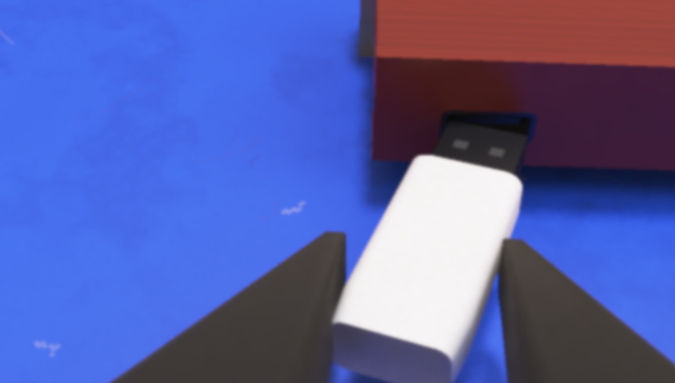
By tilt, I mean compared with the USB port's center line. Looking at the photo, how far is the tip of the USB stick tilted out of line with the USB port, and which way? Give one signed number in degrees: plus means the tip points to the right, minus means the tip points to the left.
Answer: 17°
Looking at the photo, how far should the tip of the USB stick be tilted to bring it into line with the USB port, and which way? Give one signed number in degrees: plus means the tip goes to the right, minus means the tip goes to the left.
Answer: -17°
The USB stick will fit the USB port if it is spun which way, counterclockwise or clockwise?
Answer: clockwise
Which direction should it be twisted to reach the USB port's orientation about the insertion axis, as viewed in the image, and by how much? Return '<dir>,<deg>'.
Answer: clockwise,3
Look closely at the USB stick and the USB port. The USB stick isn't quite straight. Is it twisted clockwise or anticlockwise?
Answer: anticlockwise
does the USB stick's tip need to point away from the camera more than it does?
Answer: no
